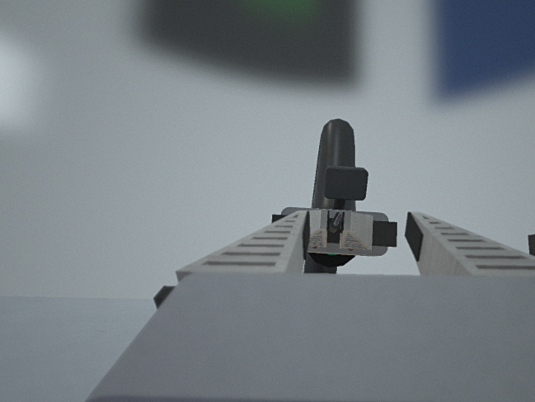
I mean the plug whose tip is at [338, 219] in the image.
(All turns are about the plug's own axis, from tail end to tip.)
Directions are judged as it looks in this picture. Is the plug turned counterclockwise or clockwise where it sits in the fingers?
Clockwise

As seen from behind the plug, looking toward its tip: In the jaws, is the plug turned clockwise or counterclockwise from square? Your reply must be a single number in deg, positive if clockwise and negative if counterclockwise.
-24

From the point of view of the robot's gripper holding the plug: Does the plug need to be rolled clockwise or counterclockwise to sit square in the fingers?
Clockwise

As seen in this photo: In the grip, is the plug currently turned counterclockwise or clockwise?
Clockwise
